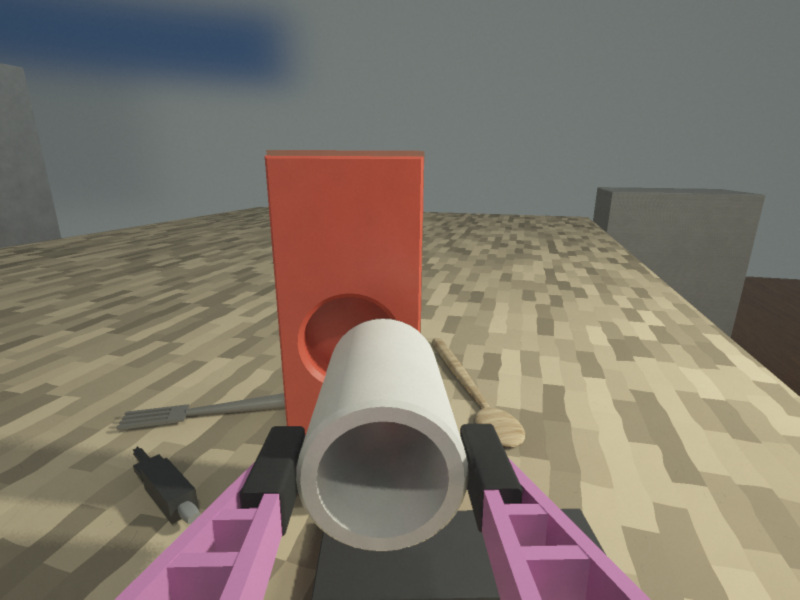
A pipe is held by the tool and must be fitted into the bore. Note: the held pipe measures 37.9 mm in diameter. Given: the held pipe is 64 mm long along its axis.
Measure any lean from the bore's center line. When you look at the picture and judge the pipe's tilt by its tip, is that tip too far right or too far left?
The tip is too far right.
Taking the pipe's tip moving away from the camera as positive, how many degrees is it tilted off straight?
4°
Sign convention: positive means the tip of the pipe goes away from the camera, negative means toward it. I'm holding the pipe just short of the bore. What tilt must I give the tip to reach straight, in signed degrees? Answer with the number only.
-4
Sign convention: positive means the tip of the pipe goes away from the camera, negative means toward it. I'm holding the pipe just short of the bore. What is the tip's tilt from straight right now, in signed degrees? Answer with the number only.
4
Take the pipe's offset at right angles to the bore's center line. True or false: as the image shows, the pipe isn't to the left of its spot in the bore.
True
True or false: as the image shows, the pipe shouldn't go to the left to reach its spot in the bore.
False
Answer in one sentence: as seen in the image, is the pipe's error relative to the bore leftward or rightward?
Its error is rightward.
